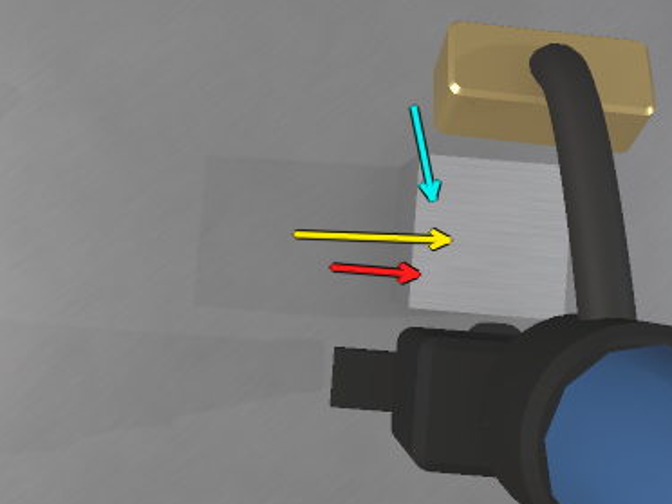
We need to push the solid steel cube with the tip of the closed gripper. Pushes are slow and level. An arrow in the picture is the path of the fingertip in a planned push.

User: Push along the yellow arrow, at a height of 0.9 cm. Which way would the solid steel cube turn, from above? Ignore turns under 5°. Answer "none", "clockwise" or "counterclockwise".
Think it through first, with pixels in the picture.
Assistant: The push goes from [296, 234] to [447, 239].
In the picture, it goes mostly right.
The center of mass is at [475, 238]. Projected to the push's height, it's at [465, 239].
The push's line passes through the center of mass.
Pushing right, through the center of mass, slides it with almost no turn.
Answer: none
